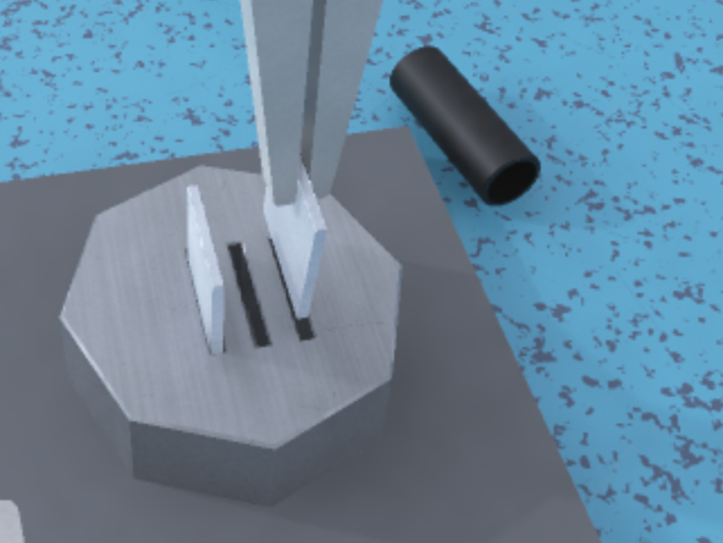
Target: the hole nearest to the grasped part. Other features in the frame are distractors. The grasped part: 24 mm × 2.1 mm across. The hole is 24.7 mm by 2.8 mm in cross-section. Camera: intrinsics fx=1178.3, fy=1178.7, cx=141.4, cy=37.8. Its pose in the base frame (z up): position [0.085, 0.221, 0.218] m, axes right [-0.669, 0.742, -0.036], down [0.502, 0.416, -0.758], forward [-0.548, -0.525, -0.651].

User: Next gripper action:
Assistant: Swing the grasped part's top 3 deg to the left and 9 deg away from the viewer, pivoting on its lower end. Twist it 3 deg clockwise, as seen from its top. Move the grasped part 2 mm to the right and 2 mm toward the viewer. Then slide it straight in.
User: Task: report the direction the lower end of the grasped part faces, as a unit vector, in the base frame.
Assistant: [-0.10, -0.13, -0.99]
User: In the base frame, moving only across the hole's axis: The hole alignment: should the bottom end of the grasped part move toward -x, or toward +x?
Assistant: +x
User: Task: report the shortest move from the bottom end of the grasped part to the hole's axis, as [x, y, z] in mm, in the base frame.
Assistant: [0.8, 2.4, 0.0]
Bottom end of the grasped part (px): [284, 262]
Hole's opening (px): [291, 285]
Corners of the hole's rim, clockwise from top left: [269, 237], [282, 235], [314, 337], [300, 339]
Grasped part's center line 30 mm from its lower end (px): [299, 177]
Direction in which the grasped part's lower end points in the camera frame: [0.01, 0.64, 0.77]
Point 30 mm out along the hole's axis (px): [298, 180]
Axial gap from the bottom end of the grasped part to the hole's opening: 4 mm
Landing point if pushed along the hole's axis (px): [283, 276]
